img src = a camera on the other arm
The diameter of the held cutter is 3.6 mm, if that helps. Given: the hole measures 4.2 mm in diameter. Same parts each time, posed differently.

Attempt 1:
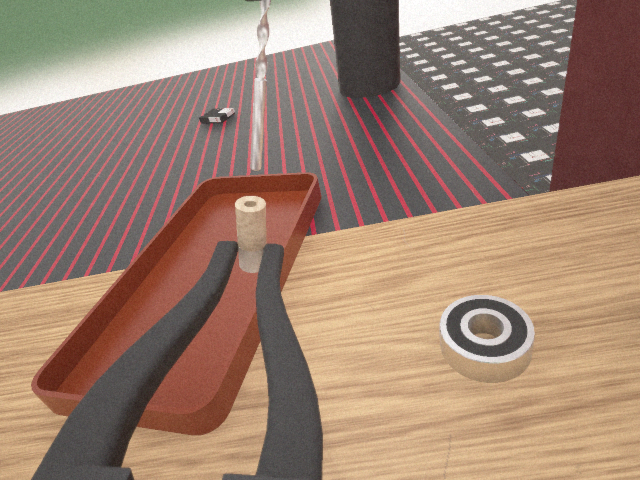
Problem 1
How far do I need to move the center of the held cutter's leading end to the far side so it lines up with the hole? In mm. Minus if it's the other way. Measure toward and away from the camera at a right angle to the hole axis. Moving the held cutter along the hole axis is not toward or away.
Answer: -2.4

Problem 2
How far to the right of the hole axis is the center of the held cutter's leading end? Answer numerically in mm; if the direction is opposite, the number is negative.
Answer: 2.1
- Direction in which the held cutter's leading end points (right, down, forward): [-0.12, 0.87, 0.47]

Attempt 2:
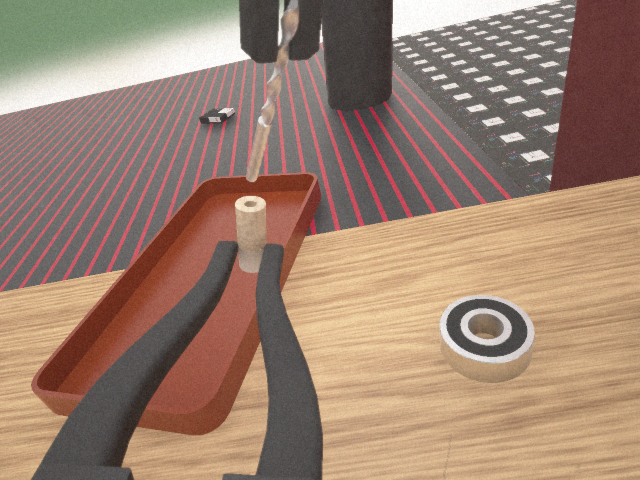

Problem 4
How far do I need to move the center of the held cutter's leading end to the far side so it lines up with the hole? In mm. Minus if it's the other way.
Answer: 2.3

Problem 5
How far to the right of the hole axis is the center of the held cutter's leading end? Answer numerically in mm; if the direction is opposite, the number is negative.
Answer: 0.6
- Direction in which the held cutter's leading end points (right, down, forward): [-0.27, 0.41, 0.87]

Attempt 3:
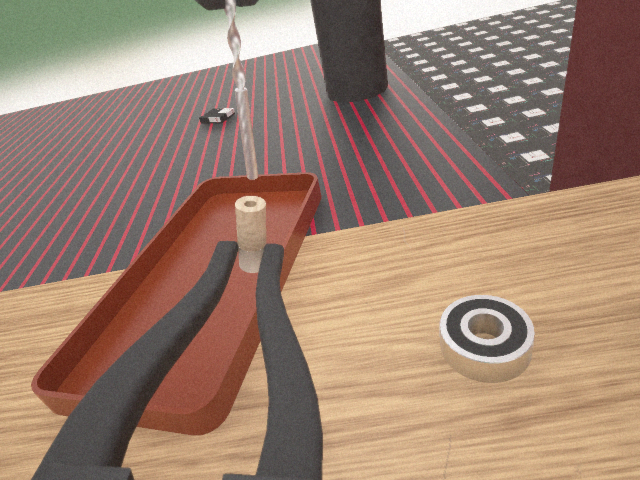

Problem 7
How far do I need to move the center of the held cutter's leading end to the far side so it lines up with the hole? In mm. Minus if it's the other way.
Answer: 0.8

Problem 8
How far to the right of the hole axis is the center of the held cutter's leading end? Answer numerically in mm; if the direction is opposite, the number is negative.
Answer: 1.1
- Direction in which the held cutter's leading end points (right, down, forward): [0.04, 0.83, 0.56]

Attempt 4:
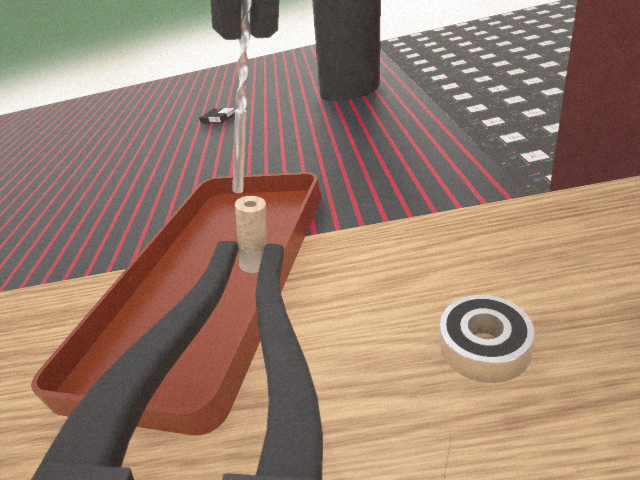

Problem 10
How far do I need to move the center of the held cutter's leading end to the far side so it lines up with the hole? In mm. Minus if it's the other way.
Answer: -4.5

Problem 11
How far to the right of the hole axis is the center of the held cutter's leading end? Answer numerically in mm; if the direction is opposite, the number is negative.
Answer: -4.1
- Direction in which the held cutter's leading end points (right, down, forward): [-0.14, 0.82, 0.56]

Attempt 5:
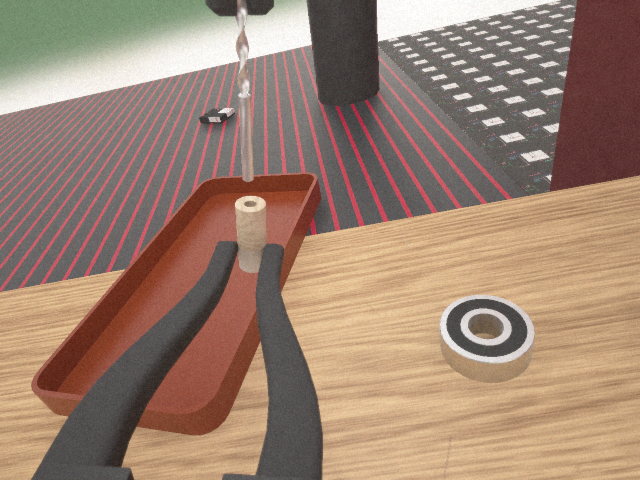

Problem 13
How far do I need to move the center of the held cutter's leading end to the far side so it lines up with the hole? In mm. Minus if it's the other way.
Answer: -1.2

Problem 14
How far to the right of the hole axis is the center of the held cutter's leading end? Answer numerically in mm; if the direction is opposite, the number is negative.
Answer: -0.4
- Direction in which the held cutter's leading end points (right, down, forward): [-0.06, 0.80, 0.60]

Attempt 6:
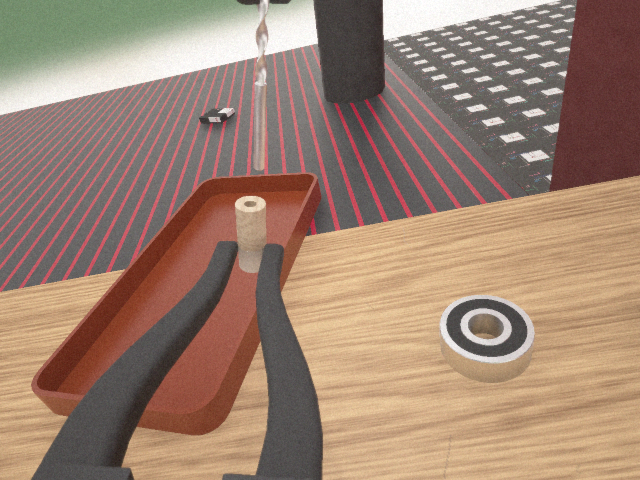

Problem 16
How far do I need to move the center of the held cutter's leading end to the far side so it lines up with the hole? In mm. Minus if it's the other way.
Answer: -4.4

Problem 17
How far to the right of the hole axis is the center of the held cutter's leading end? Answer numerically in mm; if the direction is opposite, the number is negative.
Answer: 3.3
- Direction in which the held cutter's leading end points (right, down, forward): [-0.10, 0.80, 0.60]

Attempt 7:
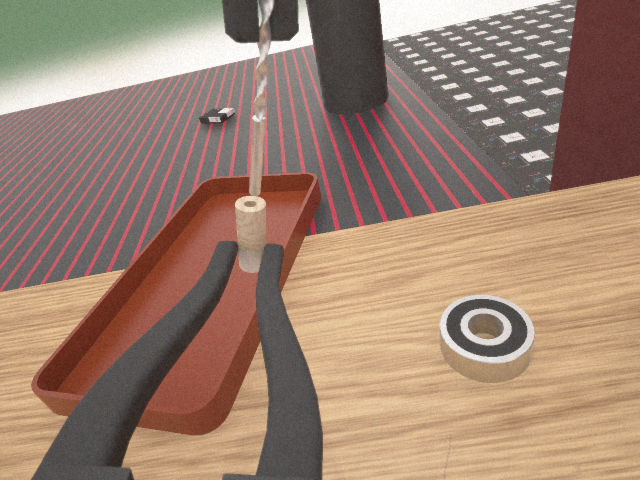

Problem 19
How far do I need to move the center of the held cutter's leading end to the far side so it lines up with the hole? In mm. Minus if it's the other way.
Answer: 4.1

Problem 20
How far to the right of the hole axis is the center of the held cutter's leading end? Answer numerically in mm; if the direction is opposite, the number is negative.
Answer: 1.5
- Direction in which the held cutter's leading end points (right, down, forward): [-0.16, 0.66, 0.74]

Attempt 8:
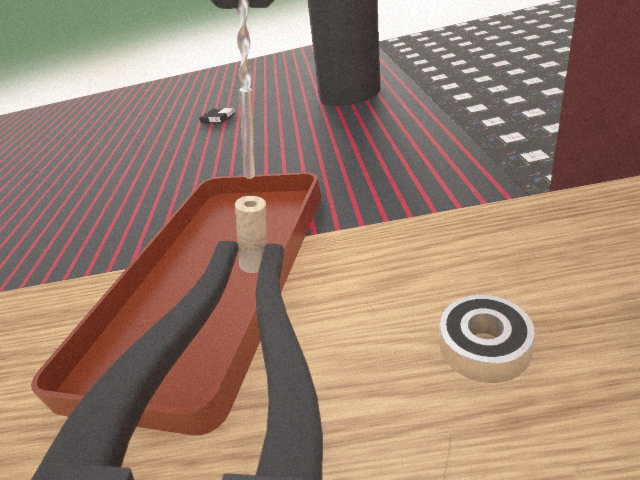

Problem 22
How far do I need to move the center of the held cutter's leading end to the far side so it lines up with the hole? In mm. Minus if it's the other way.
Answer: 0.0

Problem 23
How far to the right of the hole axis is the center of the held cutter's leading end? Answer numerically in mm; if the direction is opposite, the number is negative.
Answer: 0.0
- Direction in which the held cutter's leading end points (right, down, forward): [-0.06, 0.80, 0.60]
